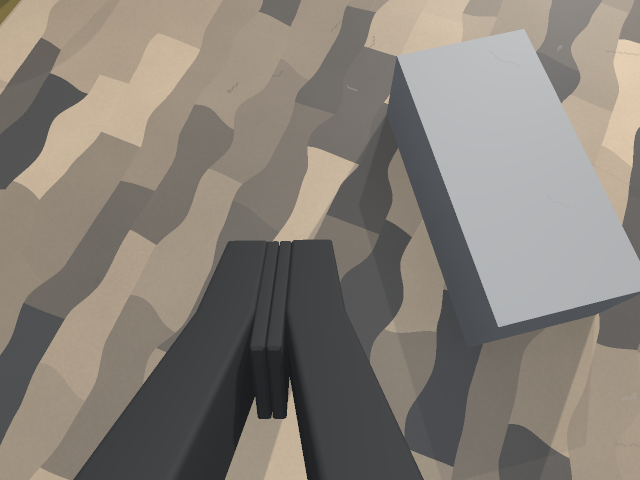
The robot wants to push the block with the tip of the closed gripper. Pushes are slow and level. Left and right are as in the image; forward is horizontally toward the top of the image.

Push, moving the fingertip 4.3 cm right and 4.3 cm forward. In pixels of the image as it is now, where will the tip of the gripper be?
(455, 111)

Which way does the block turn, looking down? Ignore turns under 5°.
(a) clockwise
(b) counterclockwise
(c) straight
a
